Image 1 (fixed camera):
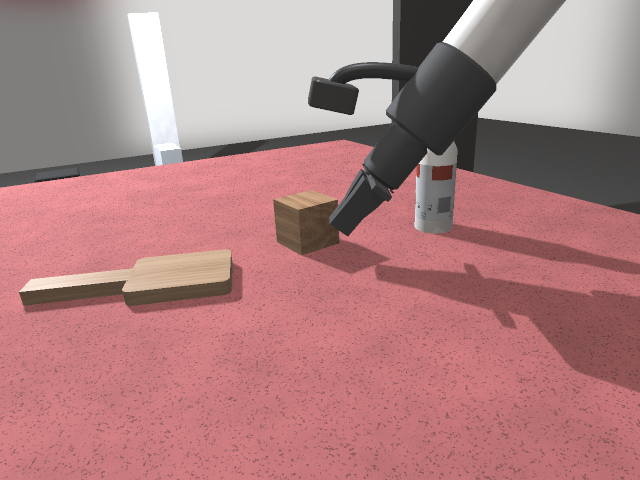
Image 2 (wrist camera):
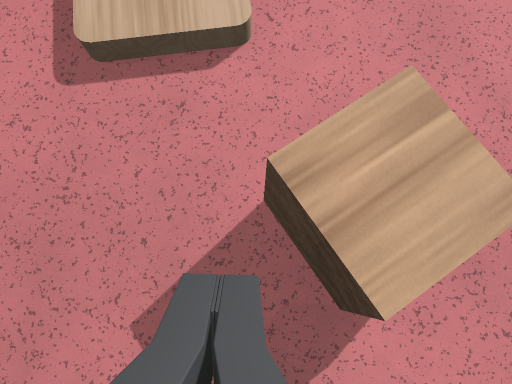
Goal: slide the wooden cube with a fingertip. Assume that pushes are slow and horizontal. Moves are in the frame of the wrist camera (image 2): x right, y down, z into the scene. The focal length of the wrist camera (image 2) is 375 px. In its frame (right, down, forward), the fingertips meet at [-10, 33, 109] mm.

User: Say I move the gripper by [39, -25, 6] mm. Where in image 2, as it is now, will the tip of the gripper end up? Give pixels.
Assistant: [349, 218]

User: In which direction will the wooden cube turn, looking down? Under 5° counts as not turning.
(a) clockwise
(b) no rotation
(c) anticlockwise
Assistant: b

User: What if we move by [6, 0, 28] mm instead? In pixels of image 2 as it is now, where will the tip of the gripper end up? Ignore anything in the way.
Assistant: [246, 283]

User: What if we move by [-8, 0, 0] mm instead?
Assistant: [195, 306]

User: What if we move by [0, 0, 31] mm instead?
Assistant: [228, 281]

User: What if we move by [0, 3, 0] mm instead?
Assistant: [221, 316]

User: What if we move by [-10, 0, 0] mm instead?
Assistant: [185, 306]

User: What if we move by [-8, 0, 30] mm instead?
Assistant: [208, 281]
